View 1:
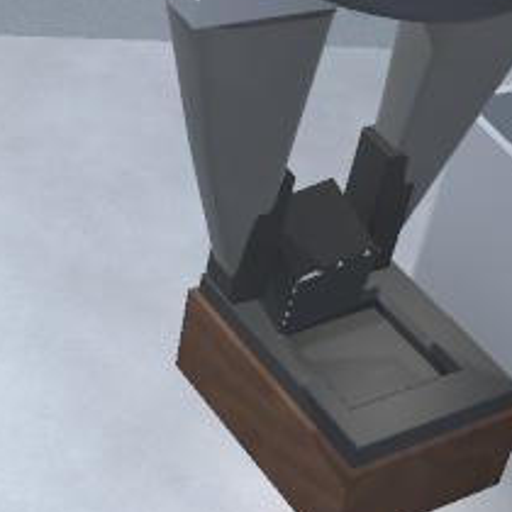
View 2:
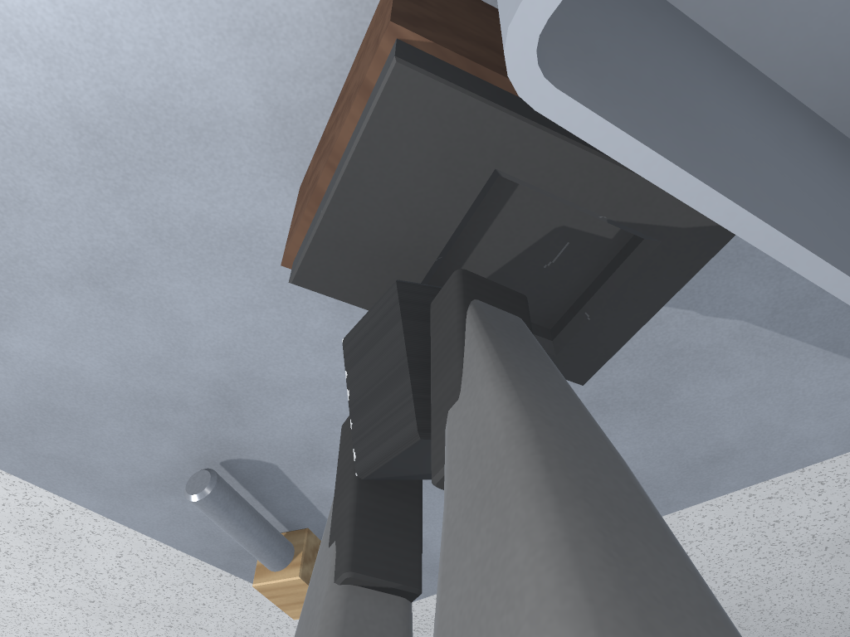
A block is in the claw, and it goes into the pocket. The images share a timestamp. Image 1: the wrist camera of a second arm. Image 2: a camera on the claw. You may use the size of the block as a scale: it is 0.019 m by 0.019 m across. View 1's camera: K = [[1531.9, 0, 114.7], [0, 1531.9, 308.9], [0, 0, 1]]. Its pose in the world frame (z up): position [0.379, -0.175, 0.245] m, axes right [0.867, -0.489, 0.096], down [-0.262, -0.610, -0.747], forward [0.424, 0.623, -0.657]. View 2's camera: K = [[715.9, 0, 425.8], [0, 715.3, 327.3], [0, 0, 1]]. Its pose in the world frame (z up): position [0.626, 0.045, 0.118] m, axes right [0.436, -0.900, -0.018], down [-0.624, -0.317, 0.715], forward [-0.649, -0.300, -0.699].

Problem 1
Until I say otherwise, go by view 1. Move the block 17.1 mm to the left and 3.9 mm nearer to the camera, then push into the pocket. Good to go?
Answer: Not yet. That move goes the wrong way. Tilt the block's back end 3 degrees to the left and 20 degrees further from the camera, pivoting on its leading end. Twist it 3 degrees anticlockwise, as seen from its back end. Shift the block 17.1 mm to the right and 3.9 mm nearer to the camera. Then guide it straight in.
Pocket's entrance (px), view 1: [365, 345]
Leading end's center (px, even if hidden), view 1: [297, 286]
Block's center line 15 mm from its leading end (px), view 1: [308, 250]
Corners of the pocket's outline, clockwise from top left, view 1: [280, 323], [378, 291], [452, 367], [352, 403]
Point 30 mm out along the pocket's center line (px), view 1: [396, 235]
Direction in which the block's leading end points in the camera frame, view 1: [-0.05, 0.48, 0.88]
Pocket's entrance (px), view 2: [529, 273]
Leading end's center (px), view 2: [421, 315]
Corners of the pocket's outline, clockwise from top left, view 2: [499, 181], [646, 245], [553, 347], [421, 299]
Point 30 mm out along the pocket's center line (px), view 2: [547, 421]
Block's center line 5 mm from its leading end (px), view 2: [425, 344]
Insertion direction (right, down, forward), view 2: [0.02, -0.71, 0.70]
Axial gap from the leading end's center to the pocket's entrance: 8.1 mm
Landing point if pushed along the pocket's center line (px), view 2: [422, 281]
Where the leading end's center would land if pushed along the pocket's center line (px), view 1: [290, 314]
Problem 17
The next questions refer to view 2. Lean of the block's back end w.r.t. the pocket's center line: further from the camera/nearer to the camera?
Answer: Further
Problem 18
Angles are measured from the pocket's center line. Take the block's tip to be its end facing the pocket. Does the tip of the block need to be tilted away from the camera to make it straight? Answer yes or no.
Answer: yes
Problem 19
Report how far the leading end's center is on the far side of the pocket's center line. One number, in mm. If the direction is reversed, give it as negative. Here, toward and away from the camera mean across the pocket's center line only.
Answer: 0.6
